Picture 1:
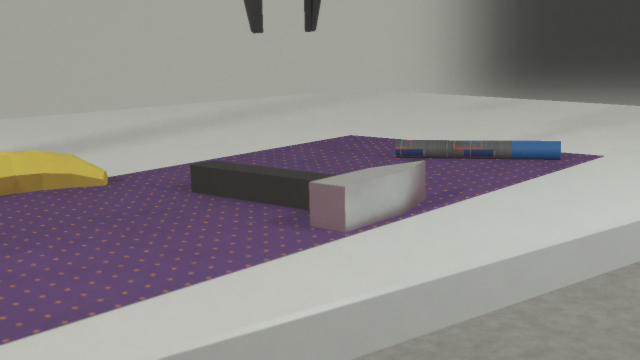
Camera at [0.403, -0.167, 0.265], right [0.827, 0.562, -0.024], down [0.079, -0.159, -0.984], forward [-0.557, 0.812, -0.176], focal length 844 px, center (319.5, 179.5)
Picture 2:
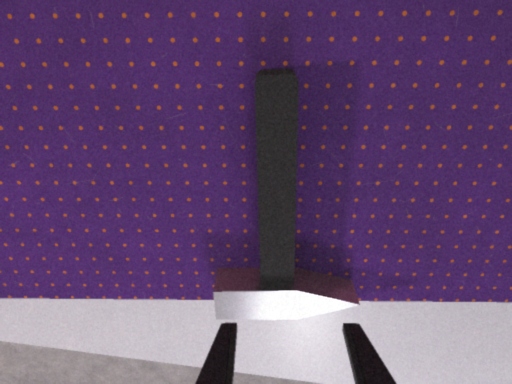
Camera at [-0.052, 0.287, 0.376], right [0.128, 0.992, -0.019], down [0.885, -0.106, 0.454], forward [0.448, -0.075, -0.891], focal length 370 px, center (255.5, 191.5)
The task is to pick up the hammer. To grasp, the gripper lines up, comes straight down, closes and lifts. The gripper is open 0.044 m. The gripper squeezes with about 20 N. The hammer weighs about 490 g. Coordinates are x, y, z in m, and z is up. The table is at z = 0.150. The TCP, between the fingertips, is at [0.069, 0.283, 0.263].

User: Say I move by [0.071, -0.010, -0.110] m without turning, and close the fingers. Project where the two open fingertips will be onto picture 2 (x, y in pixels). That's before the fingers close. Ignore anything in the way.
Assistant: [247, 282] and [304, 282]

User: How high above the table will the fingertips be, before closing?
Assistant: 0.003 m

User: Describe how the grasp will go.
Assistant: A finger hits the hammer on the way in.

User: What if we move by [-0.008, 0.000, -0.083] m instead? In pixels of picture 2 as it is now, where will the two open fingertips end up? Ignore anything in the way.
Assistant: [244, 211] and [316, 210]
